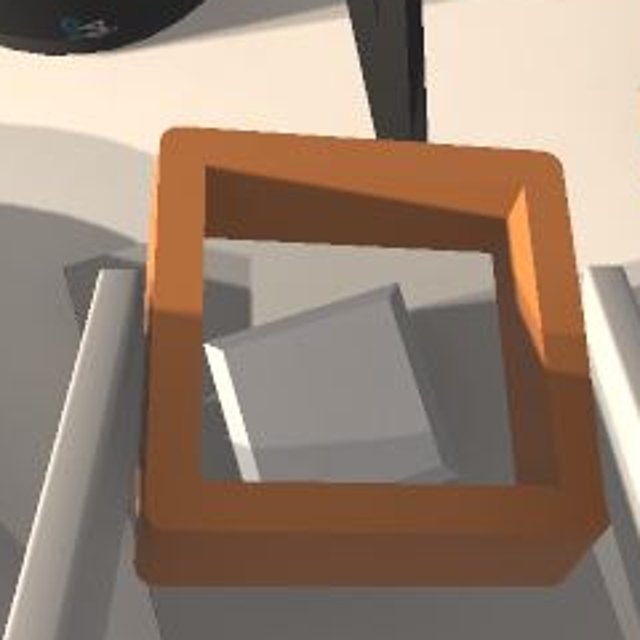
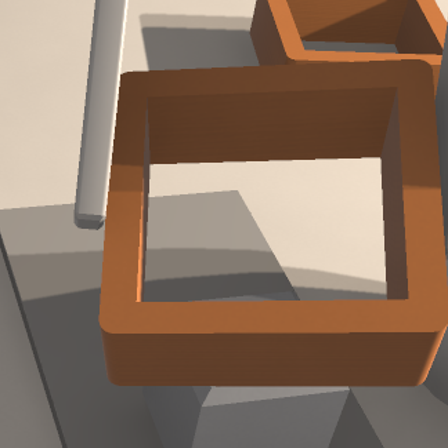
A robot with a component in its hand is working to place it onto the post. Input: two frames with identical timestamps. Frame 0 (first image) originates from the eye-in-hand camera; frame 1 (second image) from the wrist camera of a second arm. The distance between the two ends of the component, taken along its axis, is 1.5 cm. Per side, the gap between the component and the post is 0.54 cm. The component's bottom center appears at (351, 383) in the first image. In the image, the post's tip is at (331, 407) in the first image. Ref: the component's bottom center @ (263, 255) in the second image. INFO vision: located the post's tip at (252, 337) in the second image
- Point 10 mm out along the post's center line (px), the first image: (333, 397)
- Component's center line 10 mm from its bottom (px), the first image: (367, 342)
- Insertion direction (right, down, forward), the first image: [-0.09, 0.31, 0.95]
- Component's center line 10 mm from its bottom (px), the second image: (267, 215)
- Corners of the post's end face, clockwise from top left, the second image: (173, 302), (290, 291), (337, 373), (211, 388)
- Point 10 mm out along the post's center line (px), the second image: (265, 289)
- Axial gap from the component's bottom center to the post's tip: 17 mm
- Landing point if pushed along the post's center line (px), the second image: (241, 339)
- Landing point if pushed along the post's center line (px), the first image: (347, 401)
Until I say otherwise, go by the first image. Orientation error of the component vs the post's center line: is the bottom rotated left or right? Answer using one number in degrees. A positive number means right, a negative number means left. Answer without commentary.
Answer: -8
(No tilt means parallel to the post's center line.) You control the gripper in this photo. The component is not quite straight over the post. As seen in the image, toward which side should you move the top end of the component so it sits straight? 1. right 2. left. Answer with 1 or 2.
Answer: 2
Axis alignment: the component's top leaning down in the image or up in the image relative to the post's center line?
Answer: Up
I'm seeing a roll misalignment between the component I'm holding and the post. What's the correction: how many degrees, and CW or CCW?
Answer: 17° CCW
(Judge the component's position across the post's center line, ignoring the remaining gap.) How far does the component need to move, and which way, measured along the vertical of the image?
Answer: 1 mm toward the bottom
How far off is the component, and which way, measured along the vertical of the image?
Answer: 1 mm toward the top
